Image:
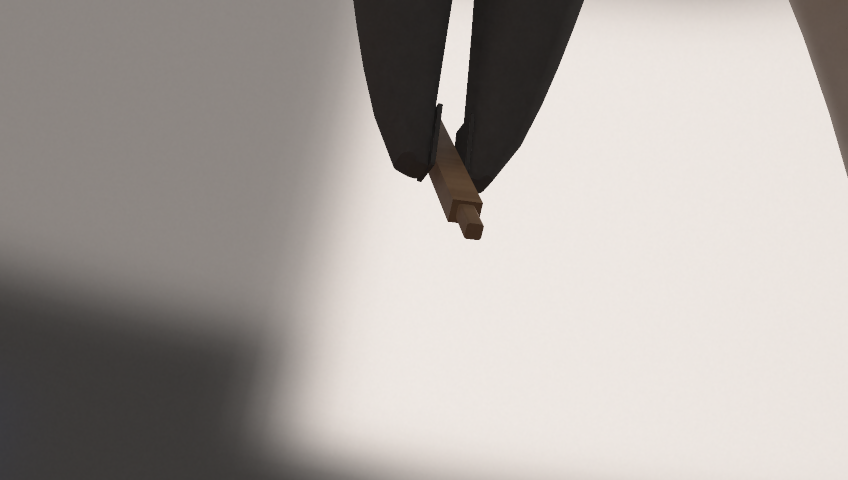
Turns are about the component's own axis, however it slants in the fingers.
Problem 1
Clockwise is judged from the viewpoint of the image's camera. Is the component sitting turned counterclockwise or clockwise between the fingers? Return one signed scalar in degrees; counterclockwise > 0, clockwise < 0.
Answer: +9.1
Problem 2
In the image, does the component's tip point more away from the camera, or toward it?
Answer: toward
